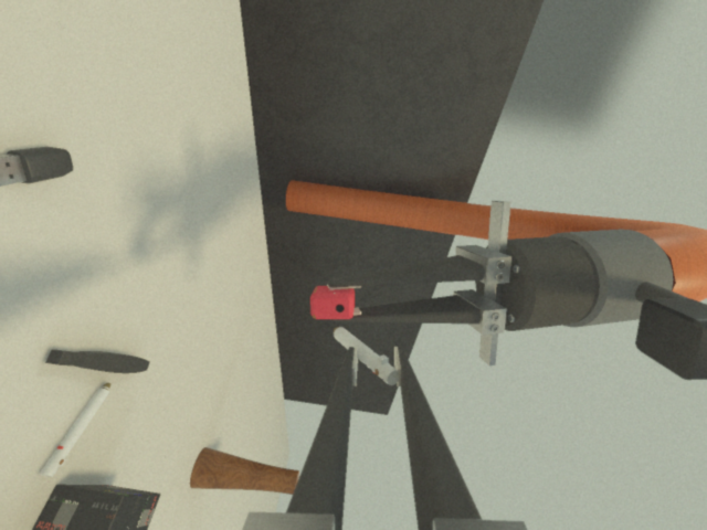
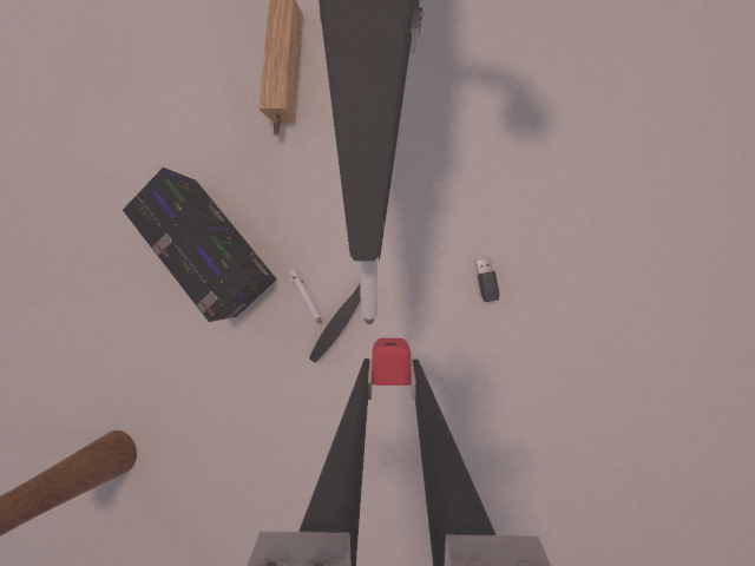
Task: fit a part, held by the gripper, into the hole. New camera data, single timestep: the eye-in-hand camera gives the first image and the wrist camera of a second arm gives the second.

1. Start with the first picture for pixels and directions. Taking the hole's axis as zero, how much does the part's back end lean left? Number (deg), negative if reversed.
-31

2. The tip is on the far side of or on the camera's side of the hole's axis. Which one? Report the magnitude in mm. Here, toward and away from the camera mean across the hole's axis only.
far side, 9.7 mm

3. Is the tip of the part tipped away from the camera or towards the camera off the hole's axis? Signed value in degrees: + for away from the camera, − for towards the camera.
10

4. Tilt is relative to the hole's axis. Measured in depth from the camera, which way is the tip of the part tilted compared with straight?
Away from the camera

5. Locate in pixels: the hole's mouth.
(339, 308)

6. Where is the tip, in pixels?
(335, 330)

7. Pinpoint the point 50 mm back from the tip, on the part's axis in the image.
(384, 370)

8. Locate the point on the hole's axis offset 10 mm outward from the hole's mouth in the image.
(338, 315)

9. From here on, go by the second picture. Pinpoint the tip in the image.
(369, 322)

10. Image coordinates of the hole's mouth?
(390, 344)

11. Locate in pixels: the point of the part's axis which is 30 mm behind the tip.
(368, 265)

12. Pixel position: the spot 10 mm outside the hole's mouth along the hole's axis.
(390, 322)

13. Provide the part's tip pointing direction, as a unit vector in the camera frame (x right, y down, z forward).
[-0.01, 0.85, 0.53]

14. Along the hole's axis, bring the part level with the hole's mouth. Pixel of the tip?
(369, 343)

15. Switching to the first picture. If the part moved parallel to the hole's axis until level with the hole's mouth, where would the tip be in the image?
(337, 323)
